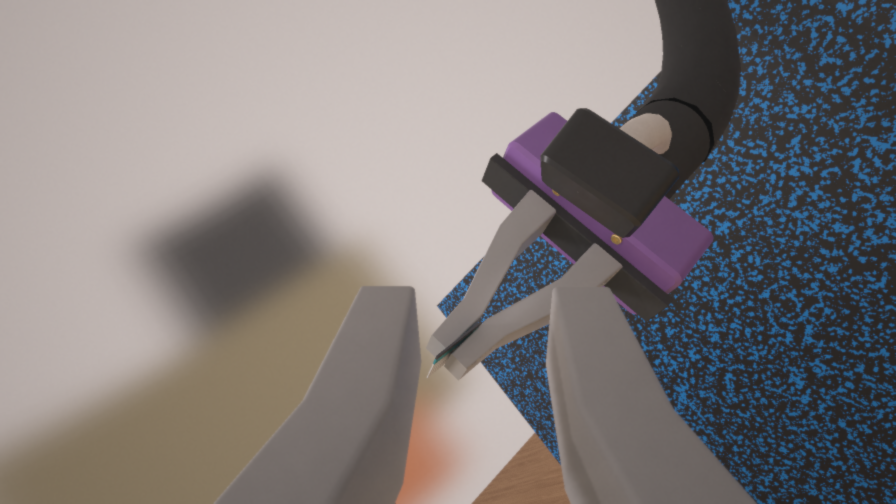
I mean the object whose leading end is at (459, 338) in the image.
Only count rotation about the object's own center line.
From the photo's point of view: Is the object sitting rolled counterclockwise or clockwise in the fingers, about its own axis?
Clockwise

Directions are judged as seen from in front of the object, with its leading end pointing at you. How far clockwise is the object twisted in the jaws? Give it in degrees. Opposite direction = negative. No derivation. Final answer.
6

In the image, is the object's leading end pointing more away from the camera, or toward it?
Toward

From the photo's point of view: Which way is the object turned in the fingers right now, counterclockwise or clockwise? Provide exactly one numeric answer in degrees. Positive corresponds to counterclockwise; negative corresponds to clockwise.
-6

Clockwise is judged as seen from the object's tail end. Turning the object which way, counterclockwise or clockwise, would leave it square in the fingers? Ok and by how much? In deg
Clockwise, 6°
